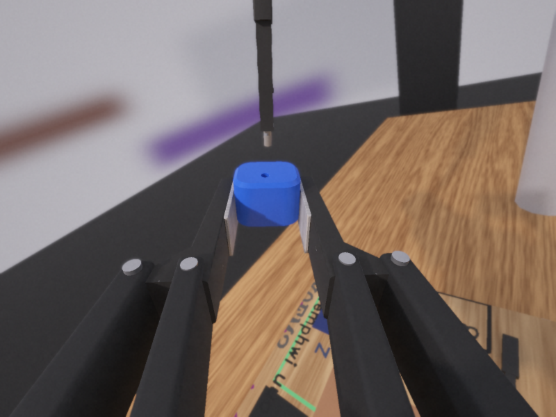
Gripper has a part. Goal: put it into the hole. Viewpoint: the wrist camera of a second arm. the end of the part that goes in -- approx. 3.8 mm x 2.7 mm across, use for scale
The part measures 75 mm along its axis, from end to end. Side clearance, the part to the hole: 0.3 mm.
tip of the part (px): [267, 145]
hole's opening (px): [265, 175]
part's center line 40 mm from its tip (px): [263, 7]
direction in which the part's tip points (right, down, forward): [0.02, 0.85, 0.52]
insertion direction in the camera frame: [0.00, 0.85, 0.52]
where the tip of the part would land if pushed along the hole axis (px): [268, 184]
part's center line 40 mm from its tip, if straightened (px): [265, 6]
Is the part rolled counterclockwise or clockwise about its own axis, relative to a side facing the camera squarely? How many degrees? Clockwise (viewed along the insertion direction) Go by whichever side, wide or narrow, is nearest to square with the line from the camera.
Can't tell exactly from this view: probably between 40 degrees clockwise and 6 degrees counterclockwise. A closer look or another angle would help.
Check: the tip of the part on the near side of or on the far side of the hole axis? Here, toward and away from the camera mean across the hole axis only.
near side
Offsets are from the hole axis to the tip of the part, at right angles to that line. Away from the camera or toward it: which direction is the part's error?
Toward the camera.
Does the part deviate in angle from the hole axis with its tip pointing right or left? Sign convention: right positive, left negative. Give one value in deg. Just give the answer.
+1
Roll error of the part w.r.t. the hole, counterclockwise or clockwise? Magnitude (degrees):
Can't tell exactly from this view: probably between 35 degrees clockwise and 10 degrees counterclockwise. A closer look or another angle would help.
